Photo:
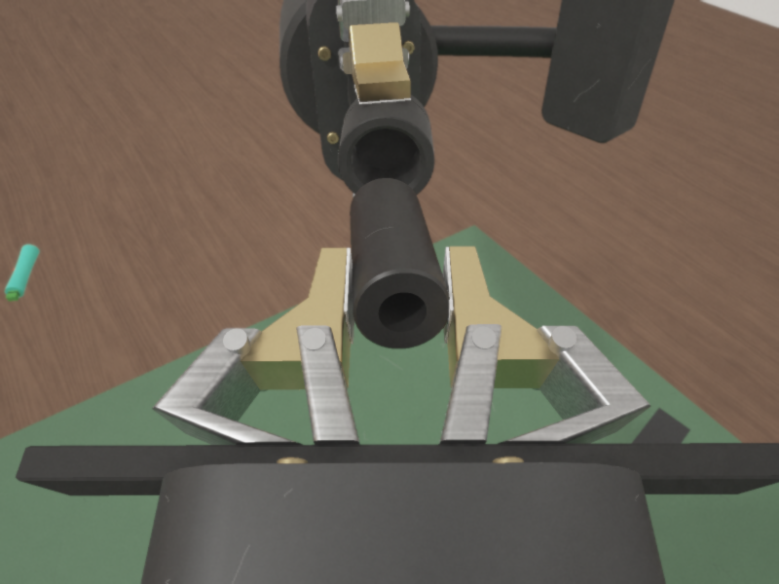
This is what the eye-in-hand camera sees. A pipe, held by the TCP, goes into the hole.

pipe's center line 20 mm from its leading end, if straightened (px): (384, 255)
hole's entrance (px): (386, 163)
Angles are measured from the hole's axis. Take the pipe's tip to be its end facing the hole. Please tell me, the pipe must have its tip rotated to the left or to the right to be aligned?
To the right.
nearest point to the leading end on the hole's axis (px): (385, 208)
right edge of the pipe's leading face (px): (420, 211)
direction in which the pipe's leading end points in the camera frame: [-0.08, -0.54, 0.84]
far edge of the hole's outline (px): (385, 194)
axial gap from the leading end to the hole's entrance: 26 mm
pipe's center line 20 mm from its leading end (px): (390, 244)
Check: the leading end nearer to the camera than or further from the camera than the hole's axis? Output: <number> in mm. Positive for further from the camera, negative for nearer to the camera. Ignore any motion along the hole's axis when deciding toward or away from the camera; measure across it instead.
1
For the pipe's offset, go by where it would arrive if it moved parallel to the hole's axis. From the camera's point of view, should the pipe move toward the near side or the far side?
Toward the near side.
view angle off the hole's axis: 28°
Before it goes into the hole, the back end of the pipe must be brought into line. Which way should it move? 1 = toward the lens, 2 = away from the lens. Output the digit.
2
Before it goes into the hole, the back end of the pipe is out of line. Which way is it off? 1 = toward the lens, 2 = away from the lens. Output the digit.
1
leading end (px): (385, 212)
